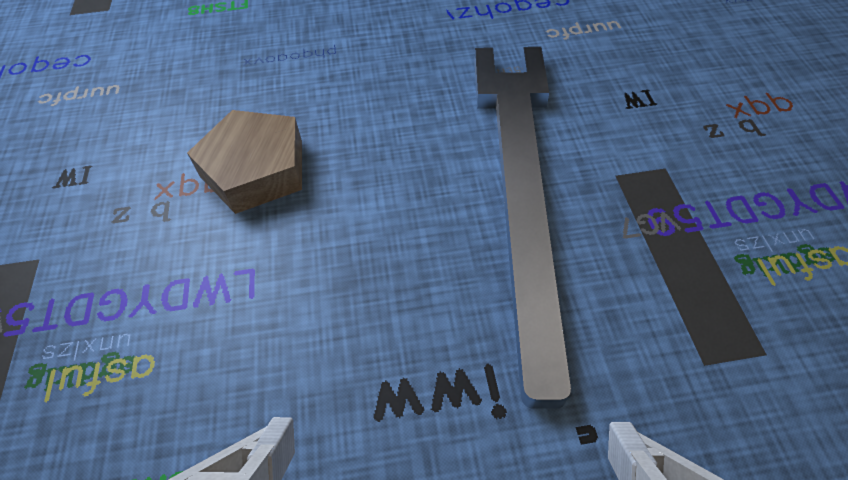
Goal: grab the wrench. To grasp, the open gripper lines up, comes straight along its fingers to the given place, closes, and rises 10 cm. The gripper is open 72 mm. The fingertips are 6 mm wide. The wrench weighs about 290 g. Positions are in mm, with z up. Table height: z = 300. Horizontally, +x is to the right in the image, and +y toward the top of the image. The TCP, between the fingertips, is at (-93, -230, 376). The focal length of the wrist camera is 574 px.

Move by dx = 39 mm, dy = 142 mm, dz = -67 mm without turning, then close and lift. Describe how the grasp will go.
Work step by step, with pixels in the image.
Open fingertips: (448, 169) and (603, 168)
Their height above the table: 10 mm
Way in: clear.
The fingers overlap it by 4 mm from their tips.
Width at the pads: 16 mm
Once gripped, the pads press on it head-on.
Weight: about 290 g
Center of mass: (521, 176)
The pads can hold that.
Answer: It's held firmly, and lifts cleanly.

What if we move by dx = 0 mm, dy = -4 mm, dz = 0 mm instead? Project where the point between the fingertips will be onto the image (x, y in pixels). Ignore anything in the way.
(449, 455)

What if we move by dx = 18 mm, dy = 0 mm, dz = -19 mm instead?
(520, 458)
